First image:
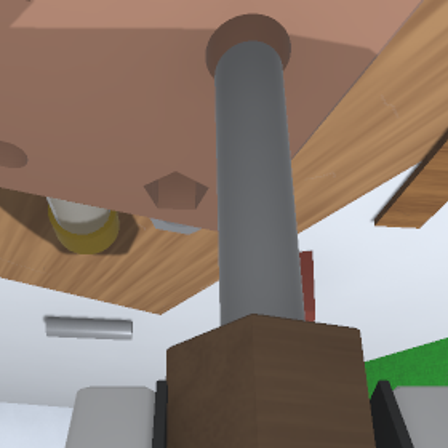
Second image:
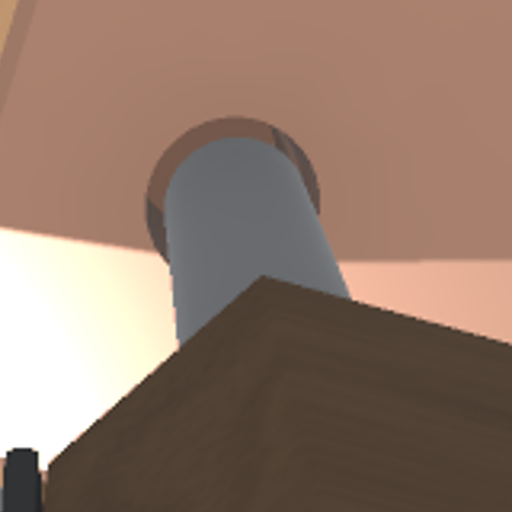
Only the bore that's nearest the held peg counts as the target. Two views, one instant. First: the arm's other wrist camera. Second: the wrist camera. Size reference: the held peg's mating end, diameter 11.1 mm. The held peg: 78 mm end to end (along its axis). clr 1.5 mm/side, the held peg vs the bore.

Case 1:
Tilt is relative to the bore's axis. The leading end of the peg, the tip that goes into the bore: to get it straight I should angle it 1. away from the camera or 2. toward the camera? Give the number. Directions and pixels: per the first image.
2
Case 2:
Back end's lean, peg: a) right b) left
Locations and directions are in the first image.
a
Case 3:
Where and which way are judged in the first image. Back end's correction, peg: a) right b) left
b
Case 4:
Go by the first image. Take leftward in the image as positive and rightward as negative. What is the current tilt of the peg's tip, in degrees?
1.8°
